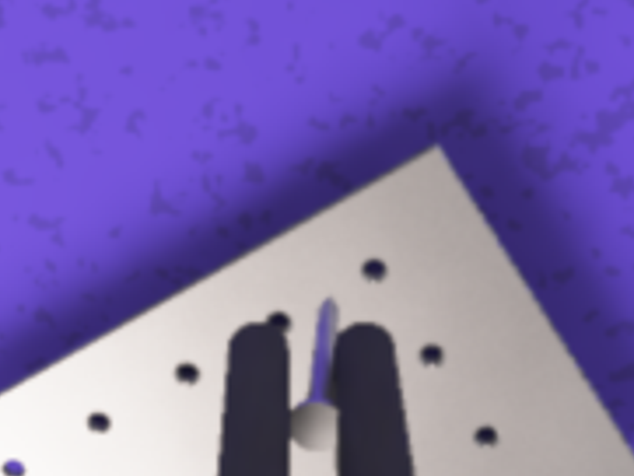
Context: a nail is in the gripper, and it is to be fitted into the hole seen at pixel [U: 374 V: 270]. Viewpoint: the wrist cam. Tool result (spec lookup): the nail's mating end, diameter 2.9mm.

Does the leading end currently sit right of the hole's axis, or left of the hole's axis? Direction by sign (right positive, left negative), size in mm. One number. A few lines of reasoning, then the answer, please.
Leading end at x=330, y=296, hole at x=374, y=270
Gap along the axis ≈ 22.7 mm
Pushed straight in, it lands at x=331, y=226
Its miss has a component of 42.4 px left
Scale that way ≈ 6.79 px/mm
Offset = 42.4 / 6.79 = 6.2 mm
Final answer: -6.2
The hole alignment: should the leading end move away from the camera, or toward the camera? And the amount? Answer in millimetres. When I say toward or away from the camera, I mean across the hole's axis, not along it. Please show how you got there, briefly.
Leading end at x=330, y=296, hole at x=374, y=270
Gap along the axis ≈ 22.7 mm
Pushed straight in, it lands at x=331, y=226
Its miss has a component of 44.5 px toward the camera
Scale that way ≈ 6.16 px/mm
Offset = 44.5 / 6.16 = 7.2 mm
Final answer: 7.2 mm away
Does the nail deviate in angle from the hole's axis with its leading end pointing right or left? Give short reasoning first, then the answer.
Leading end at x=330, y=296
30 mm back along its center line: x=317, y=420
If it were straight, that would be at x=327, y=420
The difference has a component of 10.9 px left
At about 9.13 px/mm, that's 10.9 / 9.13 = 1.2 mm
Its back end leans asin(1.2 / 30) = 2° that way, so its leading end points right
Final answer: right
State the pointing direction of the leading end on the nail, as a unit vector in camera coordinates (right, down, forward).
[0.08, -0.37, 0.93]
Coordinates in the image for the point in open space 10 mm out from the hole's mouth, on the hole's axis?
x=376, y=301
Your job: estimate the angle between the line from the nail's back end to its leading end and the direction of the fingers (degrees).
4
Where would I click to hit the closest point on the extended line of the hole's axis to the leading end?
x=378, y=344
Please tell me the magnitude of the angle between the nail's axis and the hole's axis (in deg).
2
